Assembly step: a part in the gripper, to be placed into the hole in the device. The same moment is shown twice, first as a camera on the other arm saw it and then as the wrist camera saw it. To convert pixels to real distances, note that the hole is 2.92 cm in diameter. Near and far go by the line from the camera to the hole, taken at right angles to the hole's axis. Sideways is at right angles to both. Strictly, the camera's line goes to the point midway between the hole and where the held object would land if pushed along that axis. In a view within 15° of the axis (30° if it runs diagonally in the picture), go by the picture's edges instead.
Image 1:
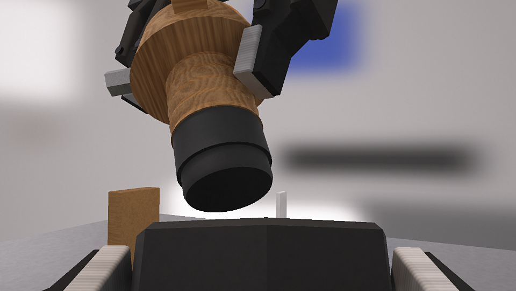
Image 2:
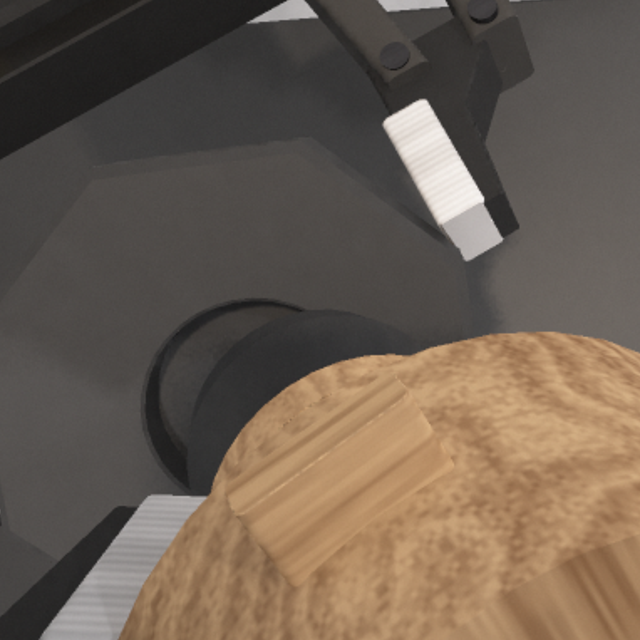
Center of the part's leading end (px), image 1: (230, 191)
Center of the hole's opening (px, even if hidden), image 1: (256, 231)
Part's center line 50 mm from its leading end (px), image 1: (206, 83)
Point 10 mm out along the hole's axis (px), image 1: (256, 197)
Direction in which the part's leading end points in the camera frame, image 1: [0.24, 0.78, -0.57]
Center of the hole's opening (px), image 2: (256, 407)
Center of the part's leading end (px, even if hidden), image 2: (307, 415)
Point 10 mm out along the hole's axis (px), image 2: (244, 431)
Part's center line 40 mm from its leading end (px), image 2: (427, 593)
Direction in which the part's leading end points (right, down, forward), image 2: [-0.47, -0.24, 0.85]
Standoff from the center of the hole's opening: 12.1 mm
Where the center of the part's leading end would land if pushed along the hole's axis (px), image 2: (316, 388)
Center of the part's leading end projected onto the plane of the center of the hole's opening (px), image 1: (229, 231)

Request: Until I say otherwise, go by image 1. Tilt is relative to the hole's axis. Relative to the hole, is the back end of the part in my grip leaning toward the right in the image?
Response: No

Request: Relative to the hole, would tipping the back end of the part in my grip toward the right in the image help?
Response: Yes

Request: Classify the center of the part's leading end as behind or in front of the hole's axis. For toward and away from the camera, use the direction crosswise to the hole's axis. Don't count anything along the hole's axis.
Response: Behind

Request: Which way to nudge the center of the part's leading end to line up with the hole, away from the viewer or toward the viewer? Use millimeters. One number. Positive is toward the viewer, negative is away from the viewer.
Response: 2.2

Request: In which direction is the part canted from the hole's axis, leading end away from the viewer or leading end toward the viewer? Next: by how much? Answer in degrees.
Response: Toward, 18 degrees

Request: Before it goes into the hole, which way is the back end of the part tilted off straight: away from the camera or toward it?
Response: The back end is tilted 18° away from the camera.

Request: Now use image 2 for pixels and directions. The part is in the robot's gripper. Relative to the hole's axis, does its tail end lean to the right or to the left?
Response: Right
